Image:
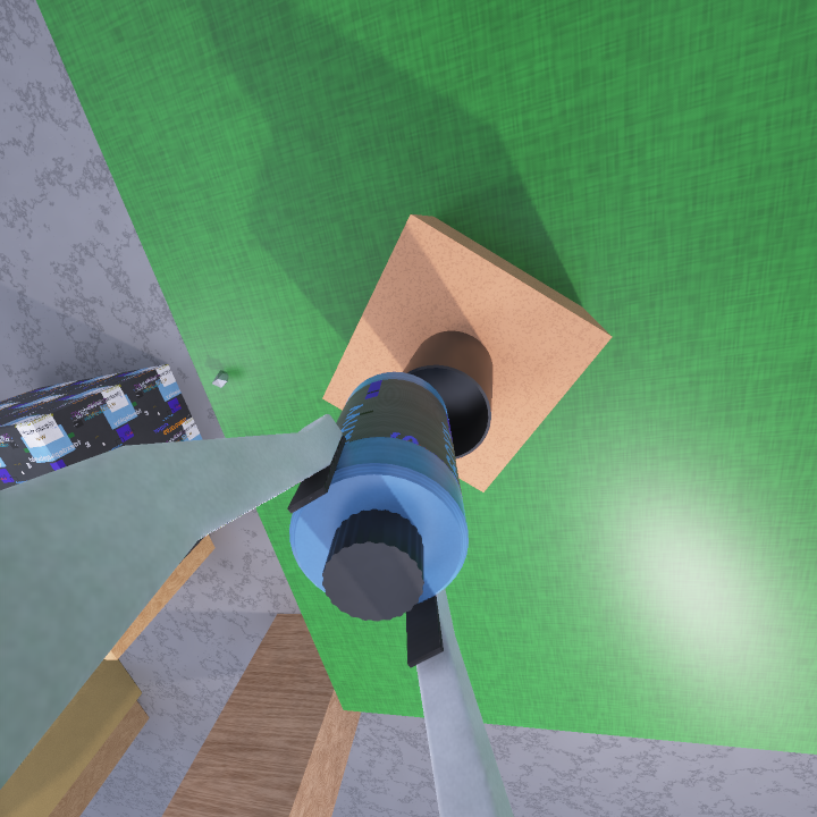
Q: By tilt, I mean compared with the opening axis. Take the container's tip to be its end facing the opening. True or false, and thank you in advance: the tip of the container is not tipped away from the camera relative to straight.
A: False
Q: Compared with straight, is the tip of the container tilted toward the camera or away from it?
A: The tip is tilted 7° away from the camera.
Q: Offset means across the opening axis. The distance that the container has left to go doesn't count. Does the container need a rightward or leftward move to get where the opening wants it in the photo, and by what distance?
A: Rightward, 17 mm
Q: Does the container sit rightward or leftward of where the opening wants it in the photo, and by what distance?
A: Leftward, 17 mm
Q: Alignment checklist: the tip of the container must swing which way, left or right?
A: right
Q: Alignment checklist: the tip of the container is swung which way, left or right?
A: left
